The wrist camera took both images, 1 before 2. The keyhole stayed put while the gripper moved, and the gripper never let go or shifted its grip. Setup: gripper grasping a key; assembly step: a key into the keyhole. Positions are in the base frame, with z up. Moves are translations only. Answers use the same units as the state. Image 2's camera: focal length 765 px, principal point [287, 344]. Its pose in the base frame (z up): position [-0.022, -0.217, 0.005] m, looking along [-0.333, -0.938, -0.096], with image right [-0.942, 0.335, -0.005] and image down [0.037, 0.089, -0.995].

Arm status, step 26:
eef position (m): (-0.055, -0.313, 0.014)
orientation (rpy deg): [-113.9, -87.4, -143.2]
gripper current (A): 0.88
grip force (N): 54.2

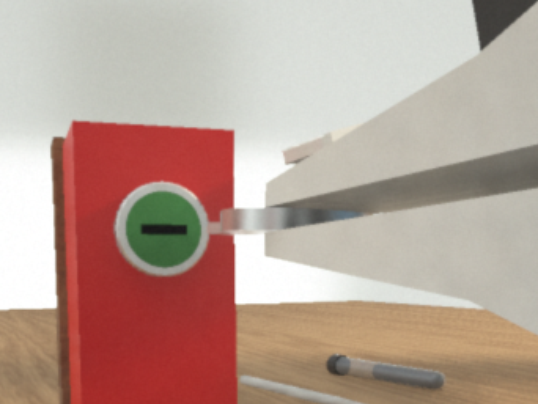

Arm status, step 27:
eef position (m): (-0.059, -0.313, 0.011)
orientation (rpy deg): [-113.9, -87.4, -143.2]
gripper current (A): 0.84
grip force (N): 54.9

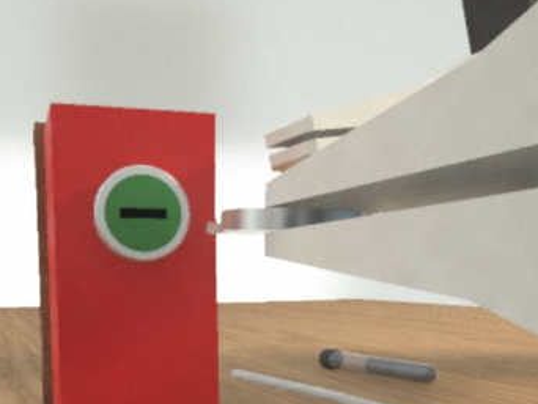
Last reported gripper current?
0.84 A
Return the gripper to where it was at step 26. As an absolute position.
(-0.055, -0.313, 0.014)
